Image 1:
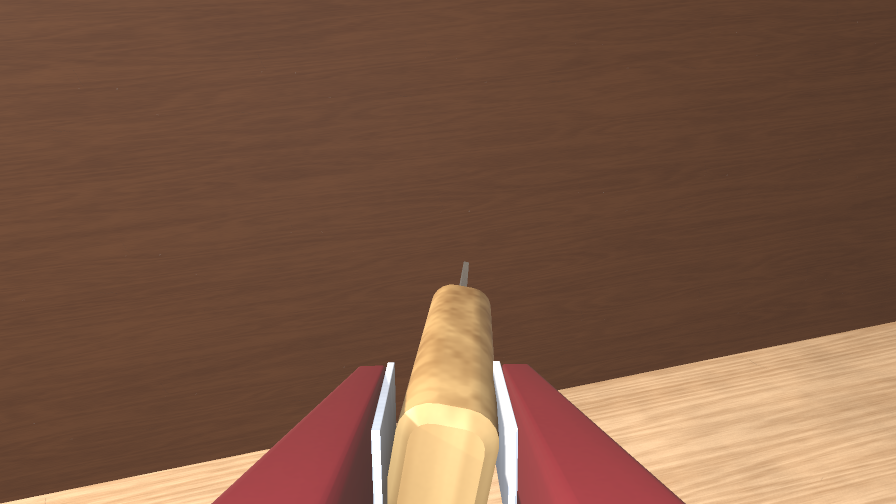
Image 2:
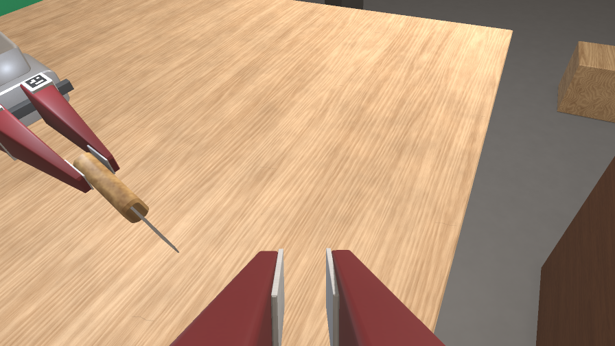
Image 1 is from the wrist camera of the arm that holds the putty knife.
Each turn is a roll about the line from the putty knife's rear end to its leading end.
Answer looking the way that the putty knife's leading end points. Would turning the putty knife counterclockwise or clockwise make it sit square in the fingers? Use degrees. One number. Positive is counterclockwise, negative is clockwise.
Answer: 10
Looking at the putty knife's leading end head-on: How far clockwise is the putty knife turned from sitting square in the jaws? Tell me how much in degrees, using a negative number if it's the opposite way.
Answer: -10
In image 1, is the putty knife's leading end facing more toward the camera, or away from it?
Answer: away
